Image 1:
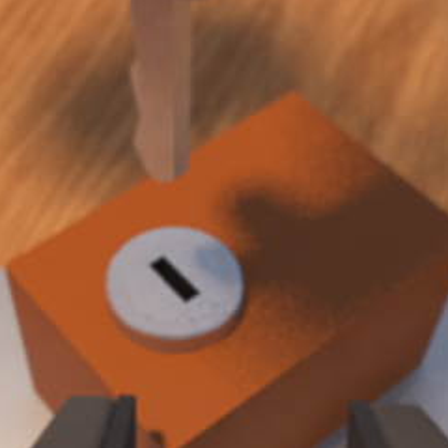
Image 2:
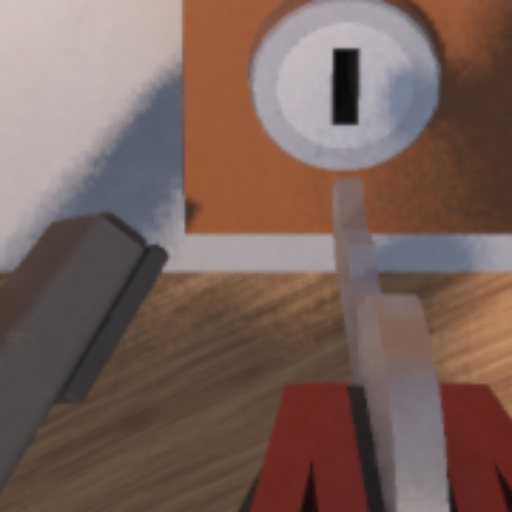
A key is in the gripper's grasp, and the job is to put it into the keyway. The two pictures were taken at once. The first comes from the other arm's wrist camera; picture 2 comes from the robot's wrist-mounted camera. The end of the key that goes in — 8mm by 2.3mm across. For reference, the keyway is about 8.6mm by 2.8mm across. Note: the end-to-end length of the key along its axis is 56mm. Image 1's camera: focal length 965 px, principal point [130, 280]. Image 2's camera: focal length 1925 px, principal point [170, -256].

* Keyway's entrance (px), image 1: [174, 279]
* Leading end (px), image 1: [160, 172]
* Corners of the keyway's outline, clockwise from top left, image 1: [147, 265], [163, 255], [201, 293], [185, 303]
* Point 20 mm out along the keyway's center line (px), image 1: [174, 185]
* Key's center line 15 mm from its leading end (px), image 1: [158, 80]
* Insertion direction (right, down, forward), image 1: [0.04, 0.58, 0.81]
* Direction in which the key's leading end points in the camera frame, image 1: [0.04, 0.58, 0.81]
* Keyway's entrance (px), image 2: [345, 86]
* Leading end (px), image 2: [345, 200]
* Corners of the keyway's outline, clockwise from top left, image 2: [332, 47], [360, 47], [358, 124], [330, 124]
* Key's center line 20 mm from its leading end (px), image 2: [366, 322]
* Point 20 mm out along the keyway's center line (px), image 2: [364, 180]
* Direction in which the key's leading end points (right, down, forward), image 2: [0.00, -0.26, 0.96]
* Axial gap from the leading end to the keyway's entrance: 23.8 mm
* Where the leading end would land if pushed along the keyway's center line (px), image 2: [324, 85]
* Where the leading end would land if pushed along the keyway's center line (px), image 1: [162, 286]
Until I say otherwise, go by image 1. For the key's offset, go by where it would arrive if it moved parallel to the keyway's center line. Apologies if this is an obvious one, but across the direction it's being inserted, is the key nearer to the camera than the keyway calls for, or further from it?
nearer
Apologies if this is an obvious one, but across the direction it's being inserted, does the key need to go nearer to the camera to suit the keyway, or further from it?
further
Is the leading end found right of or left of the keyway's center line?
Left
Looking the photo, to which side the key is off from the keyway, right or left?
Left
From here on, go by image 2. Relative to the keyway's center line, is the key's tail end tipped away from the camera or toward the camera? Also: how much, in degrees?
0.0°
